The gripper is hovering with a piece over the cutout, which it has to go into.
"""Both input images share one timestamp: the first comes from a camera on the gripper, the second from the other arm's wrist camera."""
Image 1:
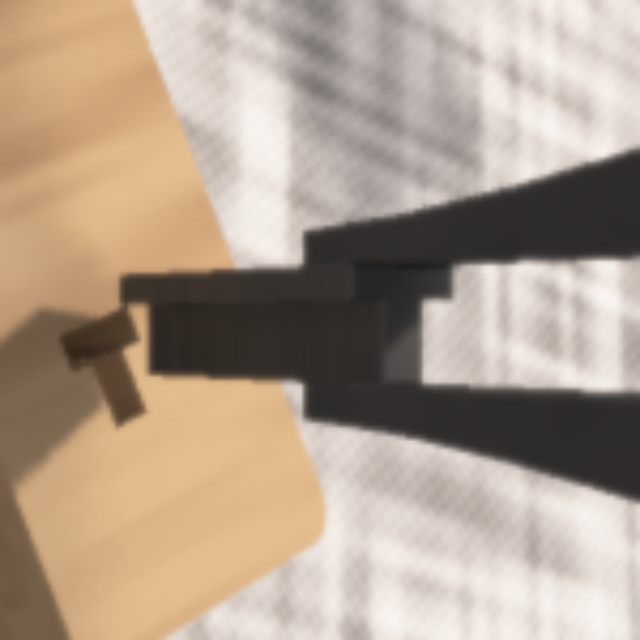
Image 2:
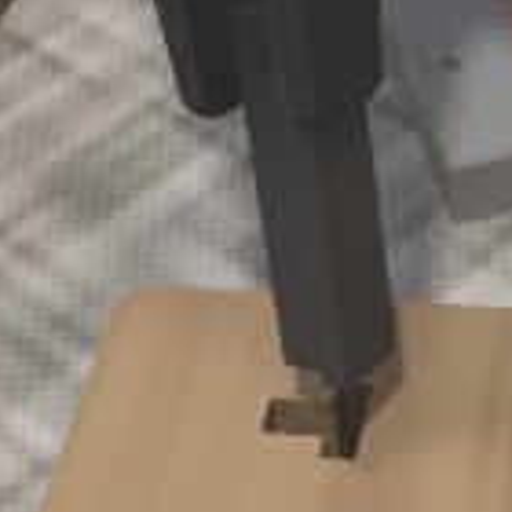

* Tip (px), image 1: (163, 325)
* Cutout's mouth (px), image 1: (112, 370)
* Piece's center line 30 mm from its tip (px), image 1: (372, 325)
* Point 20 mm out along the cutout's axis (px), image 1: (287, 323)
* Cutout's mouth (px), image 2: (314, 418)
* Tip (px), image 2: (333, 365)
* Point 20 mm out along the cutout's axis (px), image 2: (289, 267)
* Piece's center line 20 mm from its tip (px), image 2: (303, 160)
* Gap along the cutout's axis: 7.6 mm
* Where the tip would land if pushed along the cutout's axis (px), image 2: (342, 419)
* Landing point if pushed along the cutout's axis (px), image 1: (101, 343)

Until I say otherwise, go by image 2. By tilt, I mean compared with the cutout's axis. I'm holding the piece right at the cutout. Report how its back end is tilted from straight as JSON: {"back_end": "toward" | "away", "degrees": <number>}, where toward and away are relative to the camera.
{"back_end": "away", "degrees": 21}

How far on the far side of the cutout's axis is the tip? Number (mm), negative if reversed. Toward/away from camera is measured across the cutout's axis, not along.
-0.7

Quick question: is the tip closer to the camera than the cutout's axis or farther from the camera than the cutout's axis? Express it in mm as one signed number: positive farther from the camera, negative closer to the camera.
-0.7

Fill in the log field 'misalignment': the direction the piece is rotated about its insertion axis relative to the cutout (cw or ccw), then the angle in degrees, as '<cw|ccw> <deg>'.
cw 19

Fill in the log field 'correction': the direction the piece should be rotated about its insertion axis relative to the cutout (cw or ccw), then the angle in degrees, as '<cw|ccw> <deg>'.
ccw 19

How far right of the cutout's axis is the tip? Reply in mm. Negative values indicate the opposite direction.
+2.5

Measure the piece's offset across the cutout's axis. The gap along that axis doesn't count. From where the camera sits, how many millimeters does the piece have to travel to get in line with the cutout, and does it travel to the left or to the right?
2.5 mm, to the left

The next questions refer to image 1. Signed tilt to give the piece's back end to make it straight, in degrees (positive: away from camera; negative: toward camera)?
+20°
